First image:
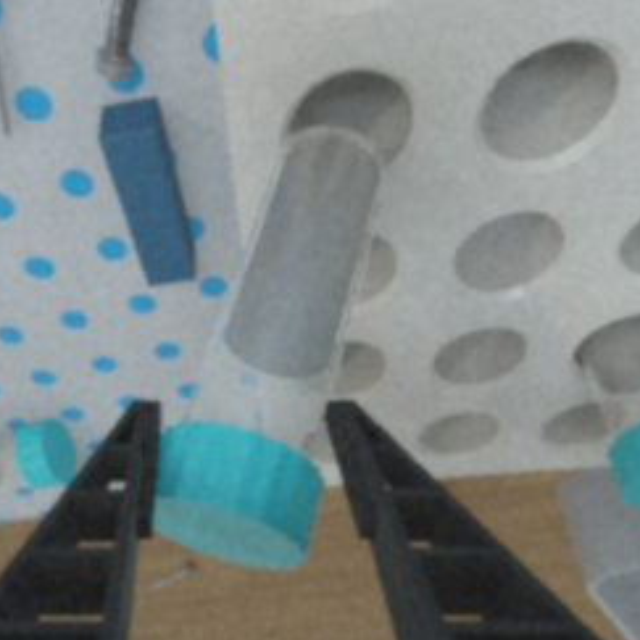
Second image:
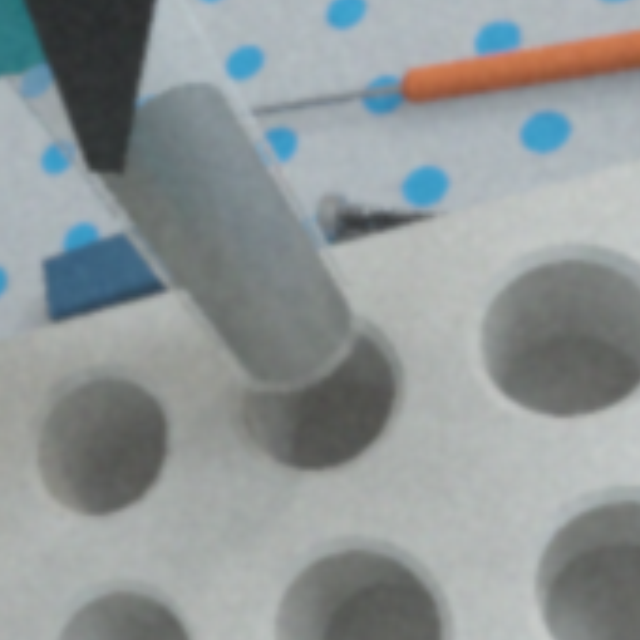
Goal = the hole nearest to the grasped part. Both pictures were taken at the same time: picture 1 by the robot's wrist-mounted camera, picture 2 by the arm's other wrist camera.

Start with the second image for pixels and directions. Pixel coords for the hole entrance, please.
(313, 391)
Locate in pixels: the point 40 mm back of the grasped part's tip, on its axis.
(177, 162)
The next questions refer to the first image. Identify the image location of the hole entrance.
(351, 136)
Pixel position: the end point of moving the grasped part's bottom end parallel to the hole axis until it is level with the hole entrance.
(327, 135)
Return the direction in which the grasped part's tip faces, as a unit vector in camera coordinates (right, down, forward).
[0.30, -0.87, 0.39]
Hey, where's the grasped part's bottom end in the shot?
(332, 167)
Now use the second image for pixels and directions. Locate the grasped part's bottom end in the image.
(298, 338)
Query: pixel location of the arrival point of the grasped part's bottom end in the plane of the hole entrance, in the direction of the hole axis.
(314, 362)
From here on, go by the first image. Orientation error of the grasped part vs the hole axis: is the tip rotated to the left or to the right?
Right
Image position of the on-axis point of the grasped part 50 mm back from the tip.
(268, 372)
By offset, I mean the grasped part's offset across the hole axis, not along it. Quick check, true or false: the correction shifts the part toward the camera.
False
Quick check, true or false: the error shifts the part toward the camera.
True
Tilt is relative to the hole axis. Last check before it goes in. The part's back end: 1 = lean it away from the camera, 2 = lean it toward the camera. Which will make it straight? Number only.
2
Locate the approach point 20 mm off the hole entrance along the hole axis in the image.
(363, 195)
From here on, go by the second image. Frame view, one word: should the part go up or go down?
down
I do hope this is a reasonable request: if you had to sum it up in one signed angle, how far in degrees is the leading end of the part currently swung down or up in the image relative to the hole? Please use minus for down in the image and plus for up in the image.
-18°
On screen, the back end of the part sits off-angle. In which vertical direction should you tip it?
Down
